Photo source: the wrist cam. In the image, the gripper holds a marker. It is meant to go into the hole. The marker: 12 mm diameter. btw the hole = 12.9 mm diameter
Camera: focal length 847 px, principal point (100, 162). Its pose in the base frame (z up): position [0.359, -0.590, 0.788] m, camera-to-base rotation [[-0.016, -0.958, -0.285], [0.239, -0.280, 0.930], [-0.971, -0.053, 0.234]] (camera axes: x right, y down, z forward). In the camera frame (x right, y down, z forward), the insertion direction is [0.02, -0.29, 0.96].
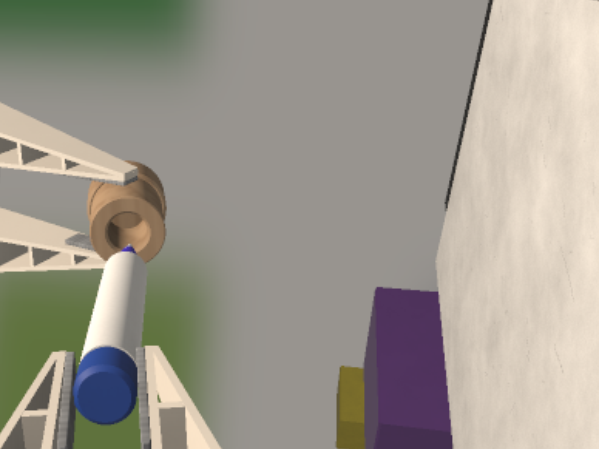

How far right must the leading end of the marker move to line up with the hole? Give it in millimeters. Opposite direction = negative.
-0.6
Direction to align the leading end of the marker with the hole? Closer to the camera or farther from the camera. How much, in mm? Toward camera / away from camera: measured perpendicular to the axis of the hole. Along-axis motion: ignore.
closer, 0.8 mm
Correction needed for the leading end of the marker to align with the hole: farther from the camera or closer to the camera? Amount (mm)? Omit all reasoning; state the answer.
closer, 0.8 mm
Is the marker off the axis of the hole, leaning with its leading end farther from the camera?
yes
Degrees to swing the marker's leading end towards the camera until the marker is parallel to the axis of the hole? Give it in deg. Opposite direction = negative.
7
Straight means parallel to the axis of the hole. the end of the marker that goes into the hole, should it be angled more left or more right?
left
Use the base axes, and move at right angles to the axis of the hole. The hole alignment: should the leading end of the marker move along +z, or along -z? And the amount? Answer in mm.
+z, 0.6 mm
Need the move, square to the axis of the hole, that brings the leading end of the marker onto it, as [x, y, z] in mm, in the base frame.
[0.7, -0.1, 0.6]
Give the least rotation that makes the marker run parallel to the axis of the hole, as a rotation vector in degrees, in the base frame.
[3, 2, -7]
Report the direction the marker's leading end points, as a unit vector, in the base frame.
[-0.12, 0.98, 0.16]
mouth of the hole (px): (127, 232)
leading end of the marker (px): (130, 245)
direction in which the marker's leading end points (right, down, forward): [0.08, -0.16, 0.98]
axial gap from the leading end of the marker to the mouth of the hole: 9.1 mm
